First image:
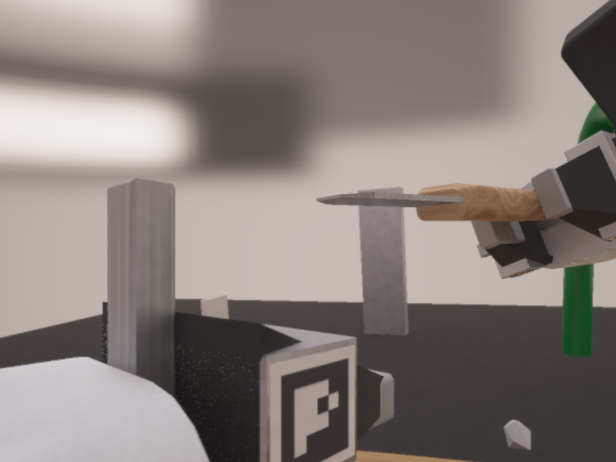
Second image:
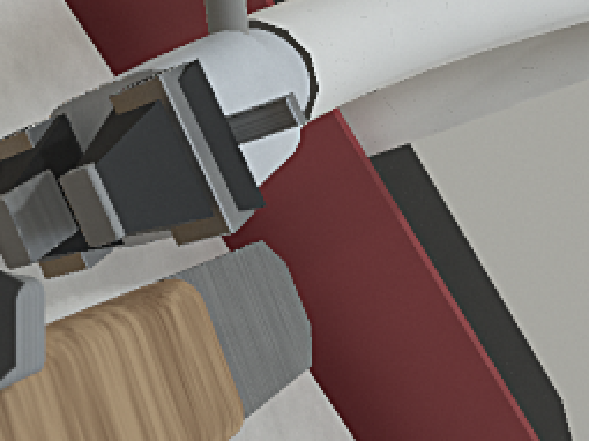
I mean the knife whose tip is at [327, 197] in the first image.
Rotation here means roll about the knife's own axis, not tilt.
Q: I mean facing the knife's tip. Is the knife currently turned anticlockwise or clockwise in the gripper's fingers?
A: clockwise
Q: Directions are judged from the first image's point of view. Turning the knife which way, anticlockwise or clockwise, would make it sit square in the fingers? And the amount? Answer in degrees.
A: 22° anticlockwise
